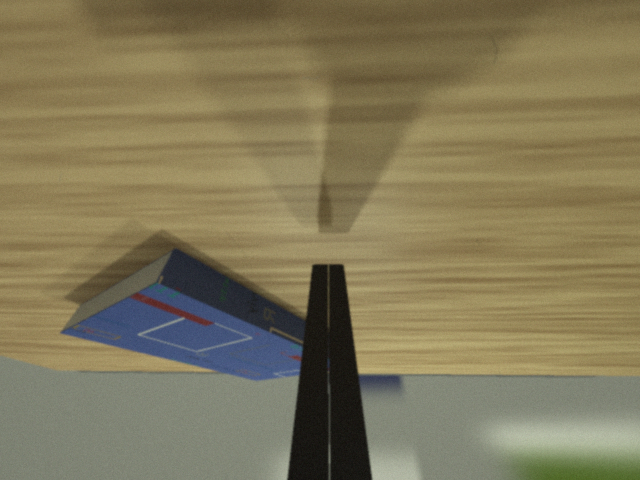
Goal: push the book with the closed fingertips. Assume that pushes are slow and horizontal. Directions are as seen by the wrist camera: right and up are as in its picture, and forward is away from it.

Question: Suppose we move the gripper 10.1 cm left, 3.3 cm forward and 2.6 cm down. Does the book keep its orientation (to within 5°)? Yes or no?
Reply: No

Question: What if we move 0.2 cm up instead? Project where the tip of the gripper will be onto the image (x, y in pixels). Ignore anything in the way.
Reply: (328, 264)

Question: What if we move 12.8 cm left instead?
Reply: (37, 269)

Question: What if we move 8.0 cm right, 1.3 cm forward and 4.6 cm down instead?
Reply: (488, 359)

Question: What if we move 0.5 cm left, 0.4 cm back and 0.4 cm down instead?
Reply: (317, 279)

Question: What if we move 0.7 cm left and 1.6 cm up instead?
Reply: (312, 232)
